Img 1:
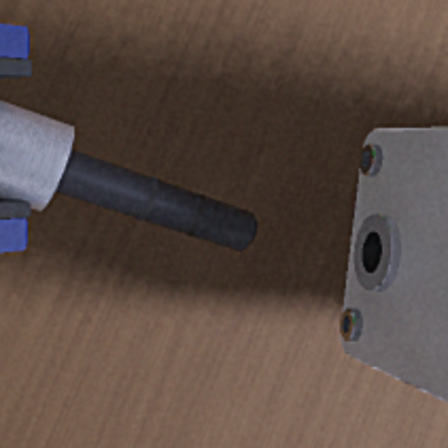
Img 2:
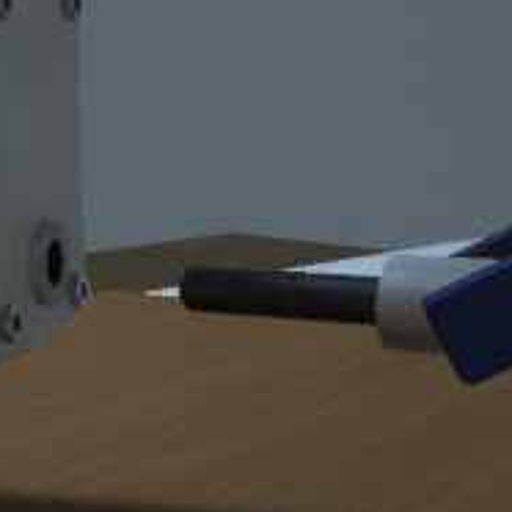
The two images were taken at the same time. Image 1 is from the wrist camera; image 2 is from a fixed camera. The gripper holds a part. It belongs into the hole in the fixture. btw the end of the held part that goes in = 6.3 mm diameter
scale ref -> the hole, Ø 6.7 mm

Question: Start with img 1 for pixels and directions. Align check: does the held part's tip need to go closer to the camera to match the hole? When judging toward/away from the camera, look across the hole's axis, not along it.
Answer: yes
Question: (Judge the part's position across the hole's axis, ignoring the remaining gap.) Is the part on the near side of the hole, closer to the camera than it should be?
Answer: No
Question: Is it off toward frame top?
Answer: Yes
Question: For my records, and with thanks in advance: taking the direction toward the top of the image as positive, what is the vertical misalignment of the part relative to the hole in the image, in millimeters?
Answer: +1.1 mm
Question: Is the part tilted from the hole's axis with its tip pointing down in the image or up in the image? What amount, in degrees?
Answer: down, 12°
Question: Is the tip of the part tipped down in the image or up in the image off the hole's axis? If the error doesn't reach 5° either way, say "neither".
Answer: down
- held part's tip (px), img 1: (250, 233)
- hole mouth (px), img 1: (371, 252)
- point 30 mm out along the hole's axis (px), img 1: (189, 236)
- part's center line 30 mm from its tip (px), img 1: (56, 168)
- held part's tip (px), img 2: (186, 287)
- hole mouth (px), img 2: (54, 263)
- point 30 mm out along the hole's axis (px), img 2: (261, 268)
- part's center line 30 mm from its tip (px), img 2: (393, 302)
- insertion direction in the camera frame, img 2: [-0.94, -0.01, 0.34]
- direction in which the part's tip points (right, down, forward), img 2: [-0.84, -0.04, 0.53]
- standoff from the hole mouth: 19.7 mm
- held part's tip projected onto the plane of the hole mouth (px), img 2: (52, 283)
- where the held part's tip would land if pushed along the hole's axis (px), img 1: (364, 244)
